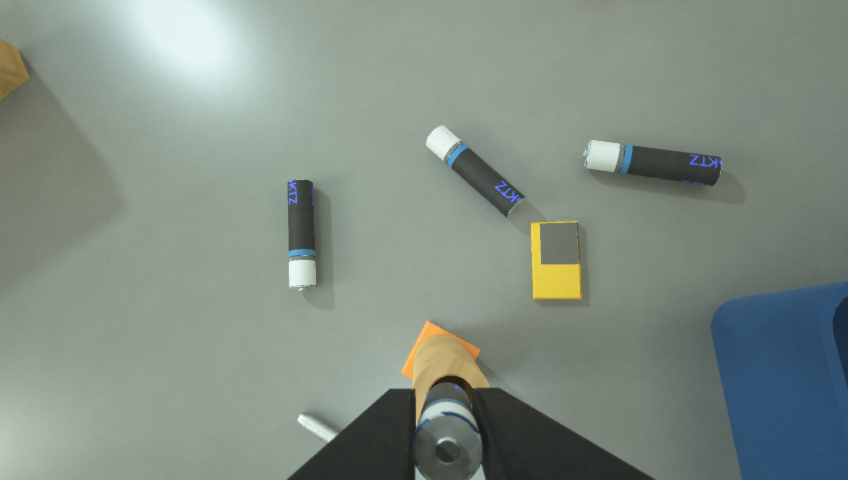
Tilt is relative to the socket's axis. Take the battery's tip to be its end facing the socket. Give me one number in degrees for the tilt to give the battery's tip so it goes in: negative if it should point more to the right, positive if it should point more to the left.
+3°
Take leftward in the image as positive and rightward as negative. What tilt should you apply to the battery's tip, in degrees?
3°
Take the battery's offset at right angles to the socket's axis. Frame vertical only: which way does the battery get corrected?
Toward the bottom
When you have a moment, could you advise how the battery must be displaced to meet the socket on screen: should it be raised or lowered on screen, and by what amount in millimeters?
Lowered, 1.1 mm
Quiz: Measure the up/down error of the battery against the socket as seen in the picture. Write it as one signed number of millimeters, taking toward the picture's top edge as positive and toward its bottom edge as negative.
+1.1 mm
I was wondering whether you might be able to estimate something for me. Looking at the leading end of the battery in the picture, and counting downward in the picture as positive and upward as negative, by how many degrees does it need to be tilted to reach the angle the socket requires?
-6°
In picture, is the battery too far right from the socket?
No
